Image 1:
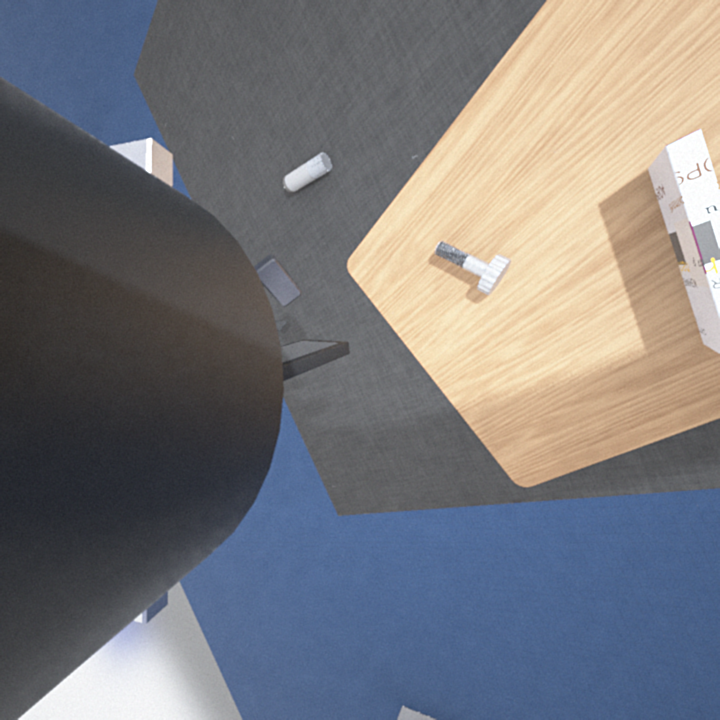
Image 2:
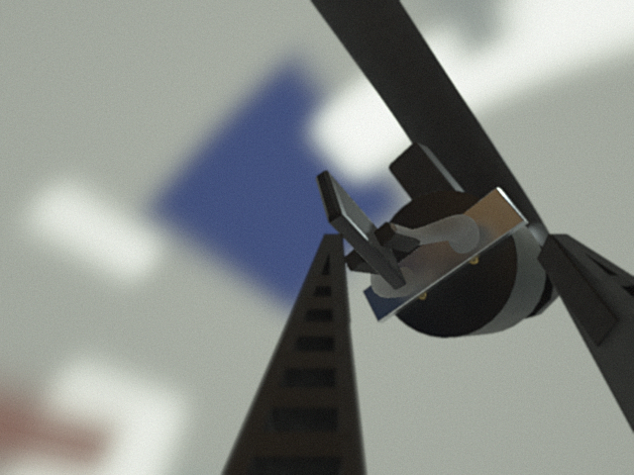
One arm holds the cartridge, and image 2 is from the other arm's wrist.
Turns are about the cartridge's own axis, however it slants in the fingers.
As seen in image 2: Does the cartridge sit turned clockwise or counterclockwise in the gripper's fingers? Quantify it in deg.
3.3° counterclockwise
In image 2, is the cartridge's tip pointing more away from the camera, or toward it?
toward
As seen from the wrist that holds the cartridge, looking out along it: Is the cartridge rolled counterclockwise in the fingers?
no
